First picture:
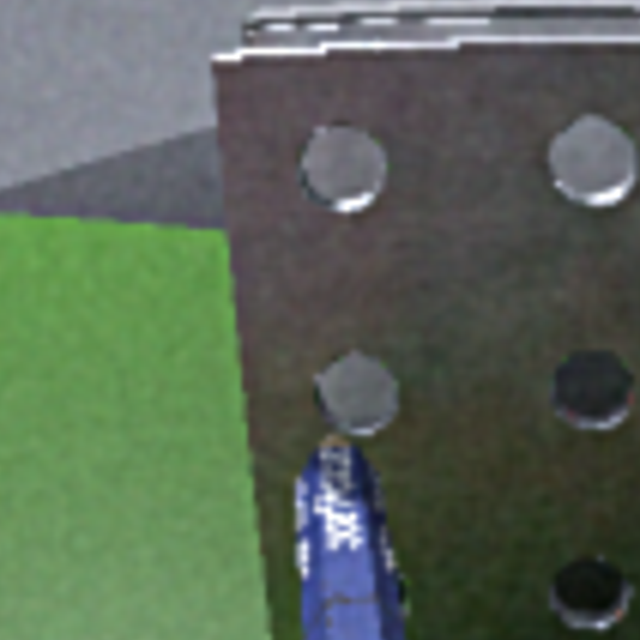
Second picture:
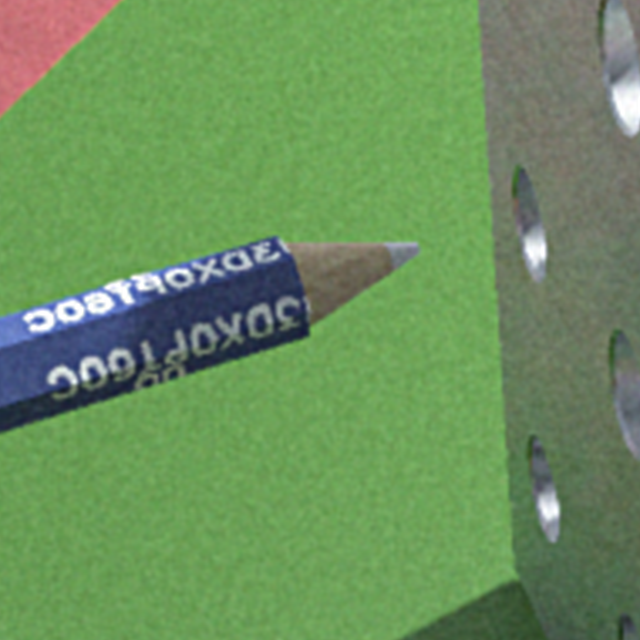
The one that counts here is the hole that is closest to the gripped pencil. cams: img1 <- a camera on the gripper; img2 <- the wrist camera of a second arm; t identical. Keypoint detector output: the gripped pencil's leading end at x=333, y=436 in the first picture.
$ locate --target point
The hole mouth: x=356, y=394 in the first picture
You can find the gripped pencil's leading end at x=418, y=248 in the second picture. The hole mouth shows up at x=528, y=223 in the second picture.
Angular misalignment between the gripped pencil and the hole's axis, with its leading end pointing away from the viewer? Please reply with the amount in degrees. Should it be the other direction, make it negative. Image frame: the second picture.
5
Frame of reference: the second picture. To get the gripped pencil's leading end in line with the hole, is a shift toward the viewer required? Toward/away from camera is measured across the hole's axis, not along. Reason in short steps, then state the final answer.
The second picture: leading end at x=418, y=248, hole at x=528, y=223
The first picture: leading end at x=333, y=436, hole at x=356, y=394
Let g be the gap along the axis, d the offset away from the second picture's camera, and s the offset downward in the second picture
s ≈ 0.4 mm
In the second picture it looks 10.5 mm out along the axis: 0.98 g + 0.22 d = 10.5
In the first picture it looks -1.5 mm across the axis (right is positive): -0.68 d + 0.73 s = -1.5
Solving: g = 10.1 mm, d = 2.6 mm
Final answer: yes
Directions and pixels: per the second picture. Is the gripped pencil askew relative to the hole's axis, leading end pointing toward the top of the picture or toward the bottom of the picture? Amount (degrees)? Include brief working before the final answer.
Leading end at x=418, y=248
30 mm back along its center line: x=107, y=343
If it were straight, that would be at x=95, y=307
The difference has a component of 37.5 px toward the bottom of the picture
At about 11.23 px/mm, that's 37.5 / 11.23 = 3.3 mm
Its back end leans asin(3.3 / 30) = 6° that way, so its leading end points toward the top of the picture
Final answer: up, 6 degrees
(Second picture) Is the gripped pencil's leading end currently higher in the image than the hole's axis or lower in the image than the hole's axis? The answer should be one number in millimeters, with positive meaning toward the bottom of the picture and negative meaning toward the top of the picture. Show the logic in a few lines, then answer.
Leading end at x=418, y=248, hole at x=528, y=223
Gap along the axis ≈ 10.2 mm
Pushed straight in, it lands at x=523, y=229
Its miss has a component of 4.1 px toward the bottom of the picture
Scale that way ≈ 10.84 px/mm
Offset = 4.1 / 10.84 = 0.4 mm
Final answer: 0.4
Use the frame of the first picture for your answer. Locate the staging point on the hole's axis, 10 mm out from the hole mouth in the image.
x=349, y=422
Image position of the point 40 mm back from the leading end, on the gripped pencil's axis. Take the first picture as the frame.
x=350, y=599
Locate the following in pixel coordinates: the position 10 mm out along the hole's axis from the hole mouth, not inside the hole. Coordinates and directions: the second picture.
x=423, y=243
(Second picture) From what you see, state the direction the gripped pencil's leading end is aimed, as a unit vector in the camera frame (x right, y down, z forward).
[0.91, -0.32, 0.28]
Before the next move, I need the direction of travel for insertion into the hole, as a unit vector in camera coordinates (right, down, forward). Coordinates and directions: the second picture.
[0.96, -0.20, 0.21]
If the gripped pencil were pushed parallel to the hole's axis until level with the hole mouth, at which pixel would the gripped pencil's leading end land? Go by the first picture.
x=341, y=407
